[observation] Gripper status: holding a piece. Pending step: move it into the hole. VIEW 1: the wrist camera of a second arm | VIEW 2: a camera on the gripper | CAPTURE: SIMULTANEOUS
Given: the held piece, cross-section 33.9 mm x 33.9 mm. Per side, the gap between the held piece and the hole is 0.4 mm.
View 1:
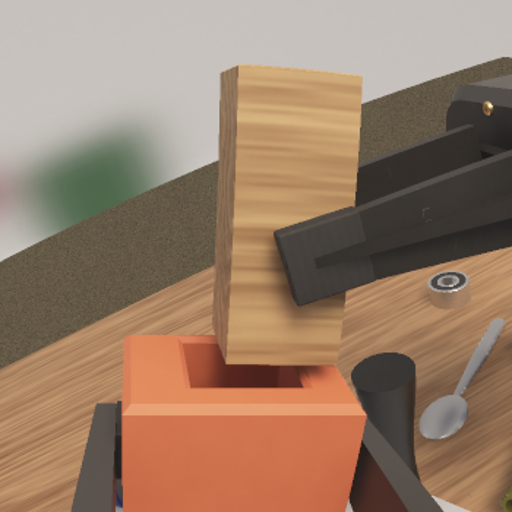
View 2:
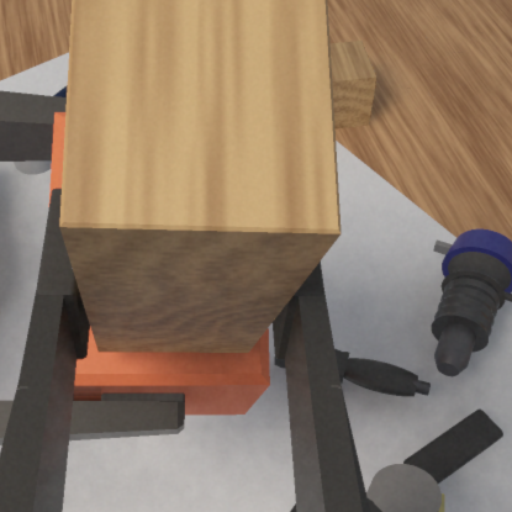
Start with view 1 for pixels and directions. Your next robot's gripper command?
Swing the piece's back end 3° to the near side, pivoting on its tip. Shift the piece 9 mm left and 2 mm to the near side. Then slide it straight in.

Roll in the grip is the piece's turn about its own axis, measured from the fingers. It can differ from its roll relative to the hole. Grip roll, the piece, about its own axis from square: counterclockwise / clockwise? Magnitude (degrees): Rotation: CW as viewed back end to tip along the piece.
0°

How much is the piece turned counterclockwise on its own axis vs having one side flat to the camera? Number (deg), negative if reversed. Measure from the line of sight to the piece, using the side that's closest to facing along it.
14

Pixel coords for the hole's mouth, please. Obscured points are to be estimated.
(240, 360)

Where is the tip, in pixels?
(270, 345)

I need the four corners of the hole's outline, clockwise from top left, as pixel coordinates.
(182, 338), (282, 339), (306, 385), (191, 385)

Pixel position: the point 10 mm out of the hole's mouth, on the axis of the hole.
(243, 331)

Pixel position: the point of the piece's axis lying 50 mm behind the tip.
(282, 188)

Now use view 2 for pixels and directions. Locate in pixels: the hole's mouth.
(173, 248)

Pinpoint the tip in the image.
(174, 280)

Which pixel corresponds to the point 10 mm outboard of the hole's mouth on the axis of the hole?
(172, 235)

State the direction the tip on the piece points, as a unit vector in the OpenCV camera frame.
[-0.12, 0.29, 0.95]

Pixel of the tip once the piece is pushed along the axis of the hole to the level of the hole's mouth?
(174, 286)

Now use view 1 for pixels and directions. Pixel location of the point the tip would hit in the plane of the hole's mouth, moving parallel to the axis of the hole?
(269, 360)
